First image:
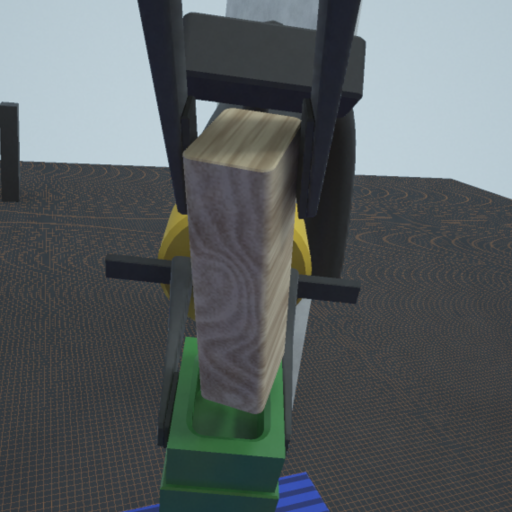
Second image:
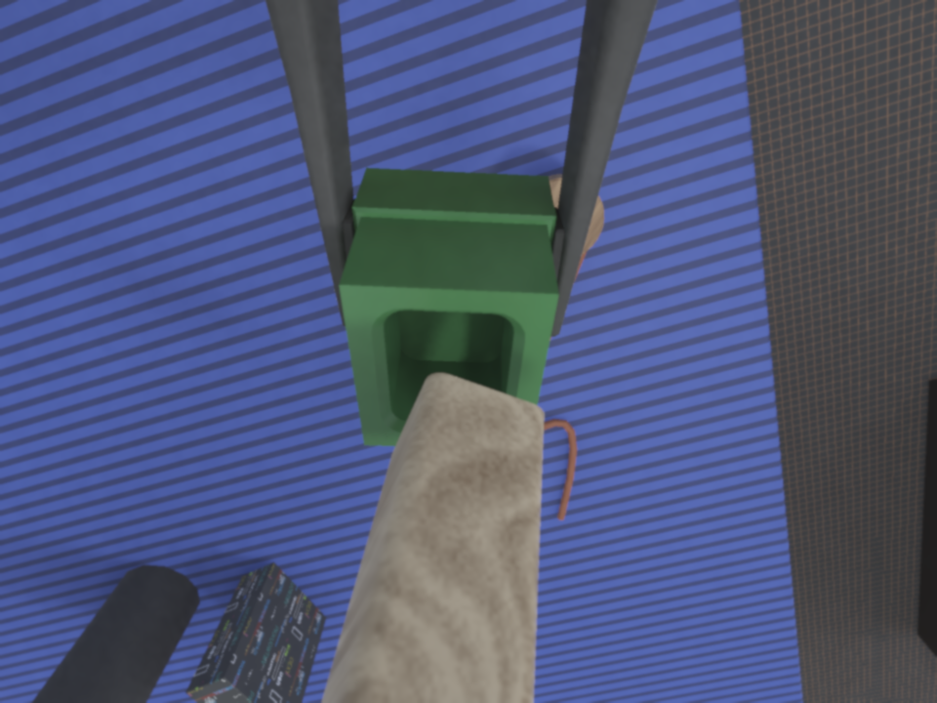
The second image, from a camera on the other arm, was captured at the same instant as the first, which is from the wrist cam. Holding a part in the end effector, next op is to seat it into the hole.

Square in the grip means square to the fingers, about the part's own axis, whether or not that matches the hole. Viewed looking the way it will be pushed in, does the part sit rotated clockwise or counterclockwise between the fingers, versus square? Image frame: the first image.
clockwise
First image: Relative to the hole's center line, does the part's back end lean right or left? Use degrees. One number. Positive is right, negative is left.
-6
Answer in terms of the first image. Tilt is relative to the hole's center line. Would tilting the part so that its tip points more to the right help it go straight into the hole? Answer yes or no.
no
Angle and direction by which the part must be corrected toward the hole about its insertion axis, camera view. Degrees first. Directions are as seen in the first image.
18° counterclockwise
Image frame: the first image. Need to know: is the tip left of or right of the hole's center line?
right
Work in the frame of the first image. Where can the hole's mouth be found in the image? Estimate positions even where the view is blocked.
(230, 391)
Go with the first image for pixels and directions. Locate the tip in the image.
(244, 371)
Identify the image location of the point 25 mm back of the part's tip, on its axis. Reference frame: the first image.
(244, 314)
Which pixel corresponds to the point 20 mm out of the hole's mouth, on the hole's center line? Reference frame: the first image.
(237, 351)
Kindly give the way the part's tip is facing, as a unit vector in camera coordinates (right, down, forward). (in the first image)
[-0.01, 0.81, 0.59]
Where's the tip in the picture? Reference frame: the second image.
(462, 435)
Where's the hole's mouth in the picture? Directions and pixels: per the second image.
(447, 380)
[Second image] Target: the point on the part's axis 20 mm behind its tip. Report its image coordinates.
(443, 547)
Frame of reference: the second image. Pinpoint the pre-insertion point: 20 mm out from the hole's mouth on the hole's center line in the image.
(441, 474)
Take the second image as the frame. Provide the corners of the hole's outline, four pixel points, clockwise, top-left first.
(380, 315), (517, 321), (502, 432), (390, 428)
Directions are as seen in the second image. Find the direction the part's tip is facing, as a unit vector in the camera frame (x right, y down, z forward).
[0.13, -0.68, 0.72]
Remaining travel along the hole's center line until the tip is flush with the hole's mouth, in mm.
11.9 mm
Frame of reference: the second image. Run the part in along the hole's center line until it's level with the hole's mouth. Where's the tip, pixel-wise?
(464, 383)
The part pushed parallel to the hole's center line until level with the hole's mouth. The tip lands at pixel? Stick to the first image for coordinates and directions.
(240, 394)
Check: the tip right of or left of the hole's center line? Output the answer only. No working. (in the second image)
right
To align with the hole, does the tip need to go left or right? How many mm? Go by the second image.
3.1 mm left
